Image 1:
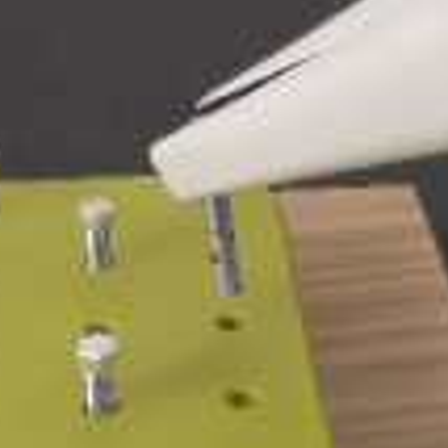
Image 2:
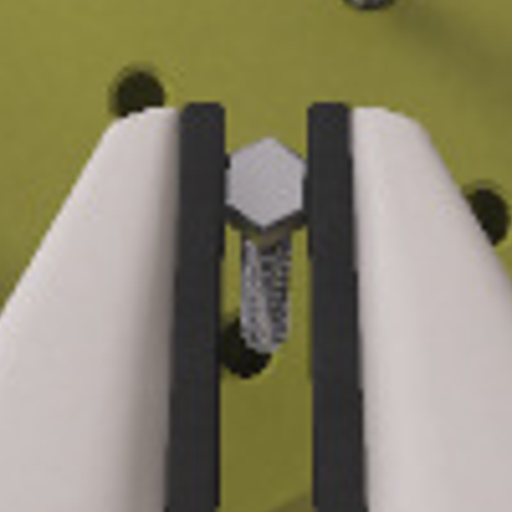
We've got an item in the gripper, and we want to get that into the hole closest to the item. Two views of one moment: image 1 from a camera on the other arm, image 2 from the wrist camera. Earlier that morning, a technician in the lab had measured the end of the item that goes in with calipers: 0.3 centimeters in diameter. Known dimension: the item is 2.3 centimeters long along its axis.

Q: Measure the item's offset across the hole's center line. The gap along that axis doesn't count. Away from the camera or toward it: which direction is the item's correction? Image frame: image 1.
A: Toward the camera.
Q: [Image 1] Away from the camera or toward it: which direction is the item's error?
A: Away from the camera.
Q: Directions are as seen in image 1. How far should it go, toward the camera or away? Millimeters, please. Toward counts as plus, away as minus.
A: +1.4 mm
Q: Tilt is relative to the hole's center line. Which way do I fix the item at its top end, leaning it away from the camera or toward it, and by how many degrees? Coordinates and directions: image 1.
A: Toward the camera, 3°
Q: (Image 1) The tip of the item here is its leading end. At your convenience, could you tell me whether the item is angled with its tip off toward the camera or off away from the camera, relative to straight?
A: Toward
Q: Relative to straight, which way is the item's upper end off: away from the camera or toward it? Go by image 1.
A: Its upper end is off away from the camera.
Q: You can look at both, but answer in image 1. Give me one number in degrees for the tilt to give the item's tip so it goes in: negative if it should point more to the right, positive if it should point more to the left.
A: +7°
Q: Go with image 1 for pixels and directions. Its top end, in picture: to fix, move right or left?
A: right
